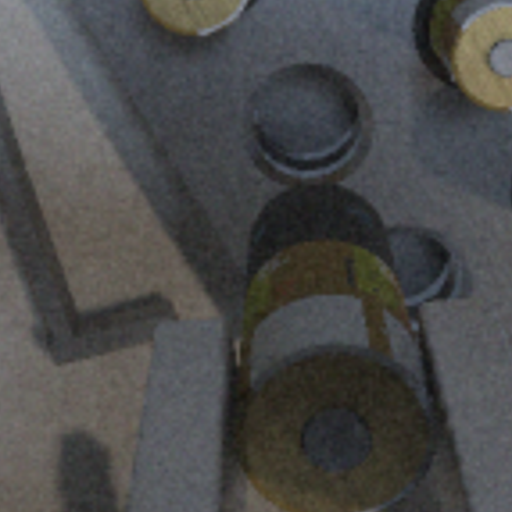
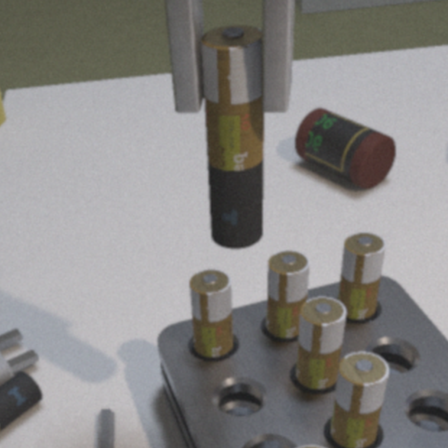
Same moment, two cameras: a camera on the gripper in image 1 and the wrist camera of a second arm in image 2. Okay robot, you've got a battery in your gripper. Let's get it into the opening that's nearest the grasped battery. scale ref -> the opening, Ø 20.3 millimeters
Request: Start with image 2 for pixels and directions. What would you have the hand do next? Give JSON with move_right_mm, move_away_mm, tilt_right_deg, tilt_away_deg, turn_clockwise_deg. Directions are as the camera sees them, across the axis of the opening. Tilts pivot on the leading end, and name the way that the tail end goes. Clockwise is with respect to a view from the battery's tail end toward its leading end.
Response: {"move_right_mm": 0.0, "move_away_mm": 0.1, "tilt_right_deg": 0, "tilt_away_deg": 0, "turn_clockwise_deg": 0}
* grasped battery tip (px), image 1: [318, 247]
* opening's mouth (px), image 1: [307, 127]
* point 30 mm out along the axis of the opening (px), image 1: [310, 162]
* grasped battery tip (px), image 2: [236, 235]
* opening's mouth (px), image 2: [239, 396]
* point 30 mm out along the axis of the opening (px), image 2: [238, 344]
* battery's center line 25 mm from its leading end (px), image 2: [235, 168]
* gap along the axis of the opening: 81.1 mm
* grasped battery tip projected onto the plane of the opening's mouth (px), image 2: [239, 396]
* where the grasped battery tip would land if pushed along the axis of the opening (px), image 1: [307, 127]
